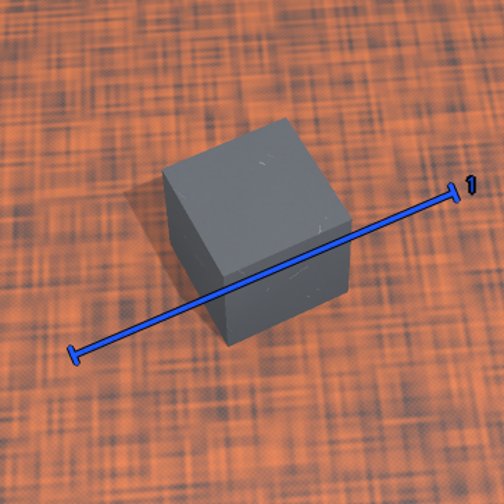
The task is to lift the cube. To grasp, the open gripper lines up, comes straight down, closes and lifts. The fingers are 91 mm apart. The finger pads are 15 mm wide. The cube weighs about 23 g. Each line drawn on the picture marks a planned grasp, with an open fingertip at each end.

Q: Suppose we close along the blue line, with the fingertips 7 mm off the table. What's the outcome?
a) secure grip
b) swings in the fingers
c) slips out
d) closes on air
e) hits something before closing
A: a
